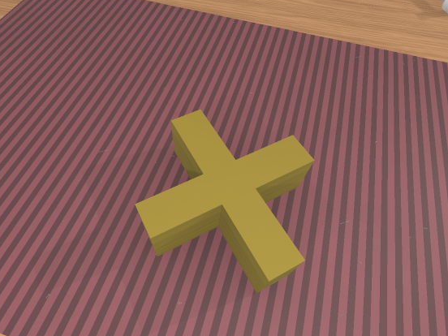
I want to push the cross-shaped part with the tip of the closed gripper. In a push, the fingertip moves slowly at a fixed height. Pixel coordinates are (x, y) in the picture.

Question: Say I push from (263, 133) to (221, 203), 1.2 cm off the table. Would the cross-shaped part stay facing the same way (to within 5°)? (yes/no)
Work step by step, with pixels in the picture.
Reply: In the picture, it goes mostly down.
The center of mass is at (226, 194).
The push's line passes through the center of mass.
Pushing down, through the center of mass, slides it with almost no turn.
Answer: yes
